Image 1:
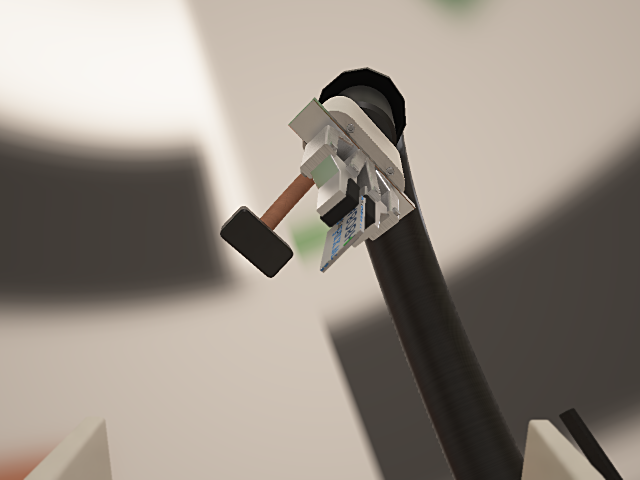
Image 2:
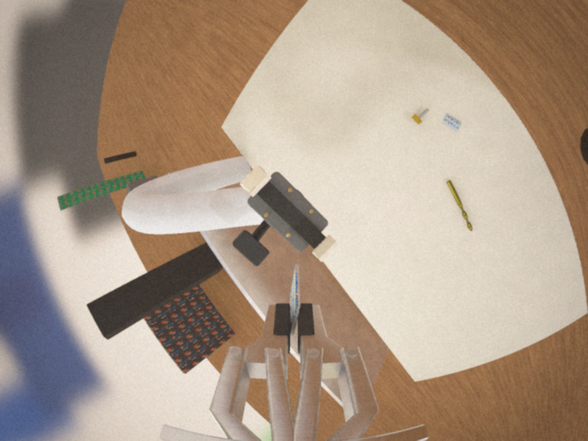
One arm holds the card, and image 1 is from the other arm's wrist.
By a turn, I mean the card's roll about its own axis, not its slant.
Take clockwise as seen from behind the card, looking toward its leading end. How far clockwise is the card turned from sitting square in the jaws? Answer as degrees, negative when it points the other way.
7
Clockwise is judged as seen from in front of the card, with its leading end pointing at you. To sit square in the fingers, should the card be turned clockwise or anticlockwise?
Clockwise
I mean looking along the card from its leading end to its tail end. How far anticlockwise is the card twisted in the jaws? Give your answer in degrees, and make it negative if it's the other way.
7
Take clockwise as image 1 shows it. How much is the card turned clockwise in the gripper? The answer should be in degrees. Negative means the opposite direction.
-7
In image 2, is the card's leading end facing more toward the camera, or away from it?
Away
